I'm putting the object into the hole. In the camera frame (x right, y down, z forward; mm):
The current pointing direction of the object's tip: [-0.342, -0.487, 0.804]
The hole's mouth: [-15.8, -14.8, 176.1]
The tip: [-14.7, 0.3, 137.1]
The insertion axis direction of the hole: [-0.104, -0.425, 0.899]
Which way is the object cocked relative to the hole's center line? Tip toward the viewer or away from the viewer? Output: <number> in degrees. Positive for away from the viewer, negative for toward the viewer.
-6
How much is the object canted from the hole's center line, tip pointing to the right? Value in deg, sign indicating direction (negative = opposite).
-14
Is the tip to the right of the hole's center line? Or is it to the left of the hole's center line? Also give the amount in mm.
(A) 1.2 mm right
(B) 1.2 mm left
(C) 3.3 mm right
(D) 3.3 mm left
D
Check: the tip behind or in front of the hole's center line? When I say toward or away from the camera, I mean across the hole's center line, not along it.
In front
